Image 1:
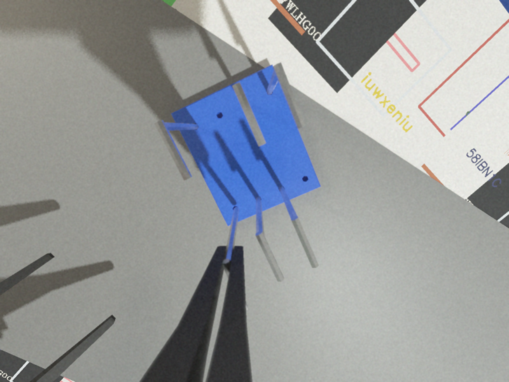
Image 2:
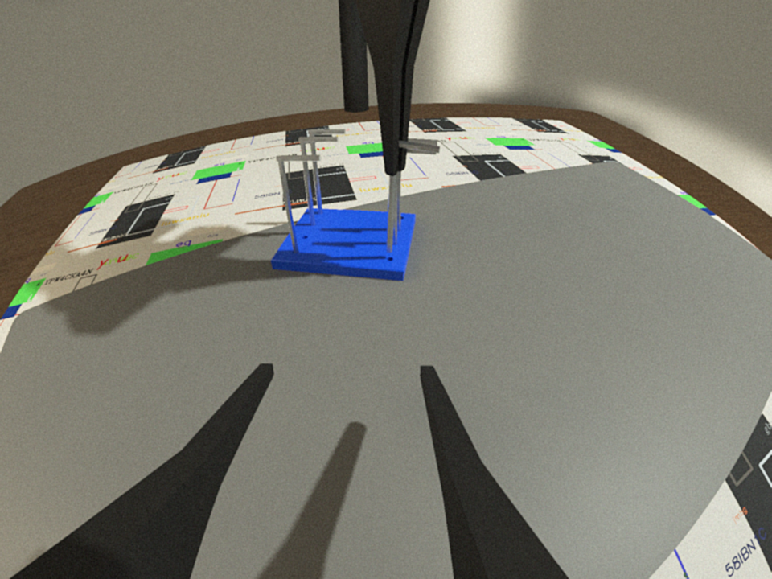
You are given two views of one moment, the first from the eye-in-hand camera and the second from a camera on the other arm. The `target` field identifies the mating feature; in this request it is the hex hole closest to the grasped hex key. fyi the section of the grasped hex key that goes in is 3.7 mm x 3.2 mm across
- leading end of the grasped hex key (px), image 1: (236, 209)
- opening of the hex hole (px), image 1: (235, 208)
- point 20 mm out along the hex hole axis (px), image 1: (233, 219)
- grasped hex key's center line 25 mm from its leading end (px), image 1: (234, 224)
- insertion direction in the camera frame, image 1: [0.00, -0.24, 0.97]
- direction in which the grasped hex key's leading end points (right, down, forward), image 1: [-0.01, -0.28, 0.96]
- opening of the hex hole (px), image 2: (390, 258)
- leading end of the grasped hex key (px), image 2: (389, 251)
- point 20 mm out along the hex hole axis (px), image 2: (389, 229)
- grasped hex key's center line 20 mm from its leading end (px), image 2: (390, 222)
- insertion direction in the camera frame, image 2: [0.02, 0.77, 0.64]
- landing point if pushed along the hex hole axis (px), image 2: (389, 257)
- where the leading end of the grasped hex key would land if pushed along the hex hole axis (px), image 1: (237, 207)

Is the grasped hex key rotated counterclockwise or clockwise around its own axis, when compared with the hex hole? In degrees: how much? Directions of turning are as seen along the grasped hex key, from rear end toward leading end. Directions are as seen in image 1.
Hard to tell from this view: somewhere between 43 degrees clockwise and 2 degrees counterclockwise. A closer look or another angle would help.

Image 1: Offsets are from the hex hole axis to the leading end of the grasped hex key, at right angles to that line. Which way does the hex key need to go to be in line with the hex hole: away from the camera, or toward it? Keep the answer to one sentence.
It needs to go away from the camera.

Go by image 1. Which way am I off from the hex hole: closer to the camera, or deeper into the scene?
Closer to the camera.

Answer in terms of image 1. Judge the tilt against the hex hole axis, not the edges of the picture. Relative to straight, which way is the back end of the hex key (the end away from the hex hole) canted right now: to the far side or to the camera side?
Far side

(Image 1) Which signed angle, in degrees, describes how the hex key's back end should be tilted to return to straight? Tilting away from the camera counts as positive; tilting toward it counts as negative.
-3°

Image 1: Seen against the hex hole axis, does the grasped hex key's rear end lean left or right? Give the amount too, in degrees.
1 degree right
